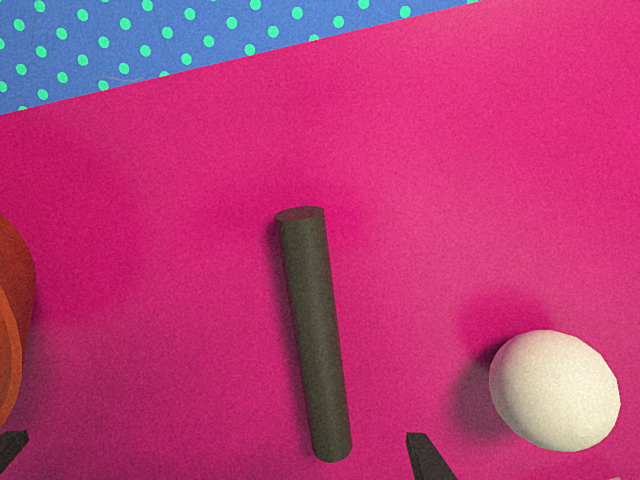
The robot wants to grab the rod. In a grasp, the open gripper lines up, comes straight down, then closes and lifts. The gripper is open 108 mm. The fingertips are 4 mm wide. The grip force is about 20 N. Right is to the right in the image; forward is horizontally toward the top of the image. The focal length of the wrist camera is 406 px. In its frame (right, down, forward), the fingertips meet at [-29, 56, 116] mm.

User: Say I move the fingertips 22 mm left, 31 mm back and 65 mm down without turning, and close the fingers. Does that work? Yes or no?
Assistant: No

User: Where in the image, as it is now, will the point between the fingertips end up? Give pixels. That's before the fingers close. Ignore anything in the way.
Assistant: [209, 378]

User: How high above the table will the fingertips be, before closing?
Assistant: 14 mm
